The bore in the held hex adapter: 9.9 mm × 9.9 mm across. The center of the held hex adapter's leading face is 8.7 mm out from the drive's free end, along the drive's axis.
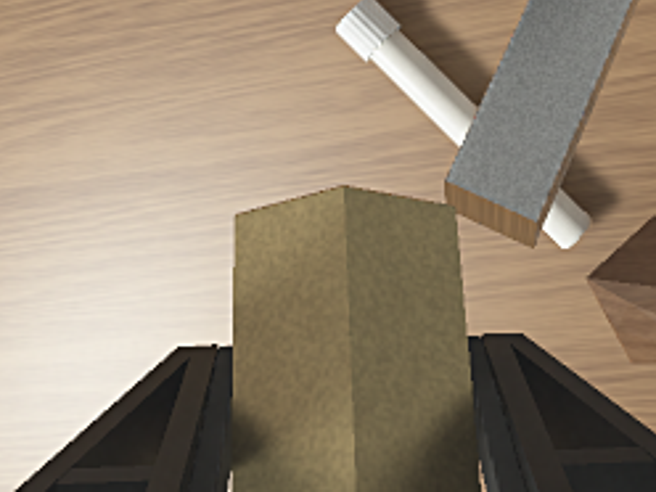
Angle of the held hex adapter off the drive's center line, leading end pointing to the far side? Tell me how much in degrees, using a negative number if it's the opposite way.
10

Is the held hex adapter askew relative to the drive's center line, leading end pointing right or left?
Left

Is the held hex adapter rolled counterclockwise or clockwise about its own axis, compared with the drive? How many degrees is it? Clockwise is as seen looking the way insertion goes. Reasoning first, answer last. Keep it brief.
Across its leading end, its midline runs from (239, 235) to (452, 227)
Matched to the drive, that would run from (239, 237) to (452, 225)
So it's rolled about 3° clockwise
=> 3° clockwise

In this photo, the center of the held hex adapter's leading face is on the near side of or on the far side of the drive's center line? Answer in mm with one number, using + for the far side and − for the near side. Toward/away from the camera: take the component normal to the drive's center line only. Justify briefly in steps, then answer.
Leading end at (345, 231), drive at (489, 215)
Gap along the axis ≈ 8.7 mm
Pushed straight on, it lands at (386, 148)
Its miss has a component of 12.5 px to the near side
Scale that way ≈ 2.76 px/mm
Offset = 12.5 / 2.76 = 4.5 mm
=> -4.5
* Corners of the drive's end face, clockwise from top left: (443, 179), (537, 222), (534, 249), (445, 208)
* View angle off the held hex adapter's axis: 69°
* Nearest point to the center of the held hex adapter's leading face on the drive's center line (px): (452, 298)
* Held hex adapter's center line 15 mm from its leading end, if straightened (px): (269, 386)
